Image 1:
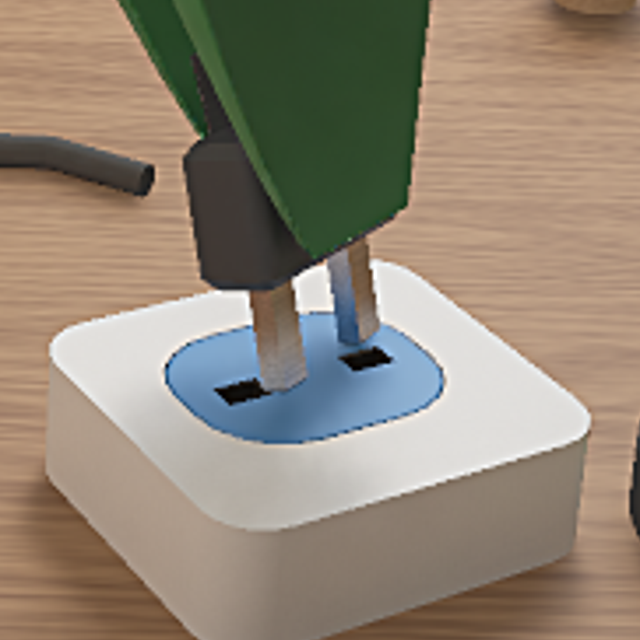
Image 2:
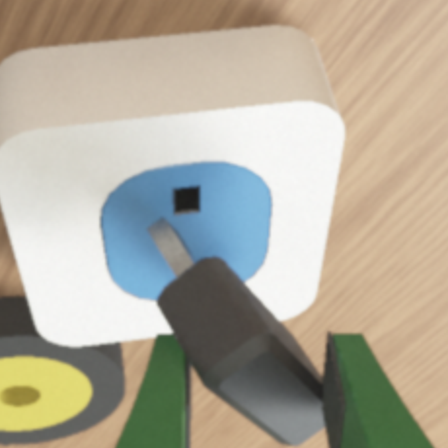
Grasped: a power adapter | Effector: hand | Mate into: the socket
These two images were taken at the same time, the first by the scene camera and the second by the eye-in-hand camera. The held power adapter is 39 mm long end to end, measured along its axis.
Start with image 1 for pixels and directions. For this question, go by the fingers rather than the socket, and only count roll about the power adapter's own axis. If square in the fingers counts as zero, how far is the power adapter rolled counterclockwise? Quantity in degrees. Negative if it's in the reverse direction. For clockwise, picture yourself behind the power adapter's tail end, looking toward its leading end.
28
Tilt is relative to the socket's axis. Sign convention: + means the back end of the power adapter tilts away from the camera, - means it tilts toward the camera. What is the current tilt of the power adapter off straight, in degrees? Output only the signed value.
+13
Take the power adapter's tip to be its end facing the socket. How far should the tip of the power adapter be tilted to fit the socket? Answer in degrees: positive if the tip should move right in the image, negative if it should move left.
-13°
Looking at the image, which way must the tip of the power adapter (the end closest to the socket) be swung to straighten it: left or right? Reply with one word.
left
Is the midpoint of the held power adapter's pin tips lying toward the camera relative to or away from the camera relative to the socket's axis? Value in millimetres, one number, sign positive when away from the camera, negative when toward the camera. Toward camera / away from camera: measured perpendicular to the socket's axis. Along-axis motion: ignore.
1.4
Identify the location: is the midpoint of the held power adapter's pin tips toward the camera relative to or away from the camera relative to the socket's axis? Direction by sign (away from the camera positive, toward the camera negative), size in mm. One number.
1.4
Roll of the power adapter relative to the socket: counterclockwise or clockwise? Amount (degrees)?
counterclockwise, 27°
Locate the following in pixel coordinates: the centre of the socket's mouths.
(305, 375)
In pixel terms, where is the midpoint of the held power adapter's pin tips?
(324, 361)
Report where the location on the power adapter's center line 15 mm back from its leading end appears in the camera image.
(309, 267)
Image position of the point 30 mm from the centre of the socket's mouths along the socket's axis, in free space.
(319, 198)
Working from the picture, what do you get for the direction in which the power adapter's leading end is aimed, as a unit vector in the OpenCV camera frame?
[0.14, 0.98, 0.13]
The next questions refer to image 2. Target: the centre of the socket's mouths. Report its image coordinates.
(187, 238)
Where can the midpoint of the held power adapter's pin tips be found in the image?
(187, 254)
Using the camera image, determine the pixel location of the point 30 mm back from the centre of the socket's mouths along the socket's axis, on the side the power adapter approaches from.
(210, 366)
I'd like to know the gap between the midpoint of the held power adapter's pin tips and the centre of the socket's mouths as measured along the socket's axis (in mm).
1.7 mm
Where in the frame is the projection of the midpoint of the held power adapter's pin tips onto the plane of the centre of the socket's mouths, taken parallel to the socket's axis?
(186, 248)
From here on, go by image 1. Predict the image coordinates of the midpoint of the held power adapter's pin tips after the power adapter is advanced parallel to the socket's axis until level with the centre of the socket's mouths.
(323, 371)
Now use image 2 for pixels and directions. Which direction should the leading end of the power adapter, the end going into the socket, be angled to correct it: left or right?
right
